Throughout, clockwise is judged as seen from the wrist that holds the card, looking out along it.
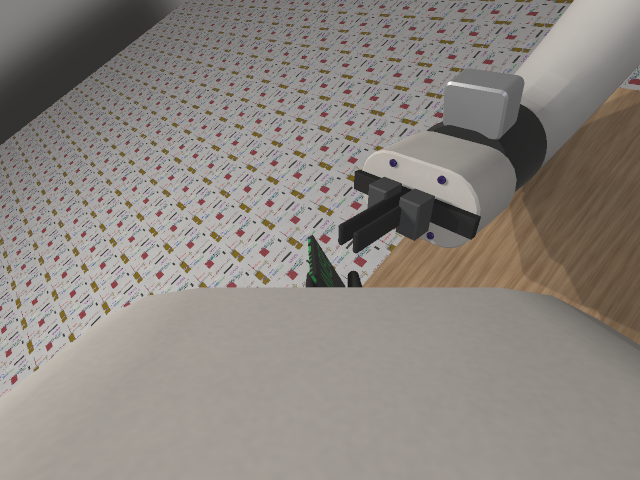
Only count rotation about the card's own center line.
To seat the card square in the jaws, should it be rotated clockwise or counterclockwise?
Clockwise
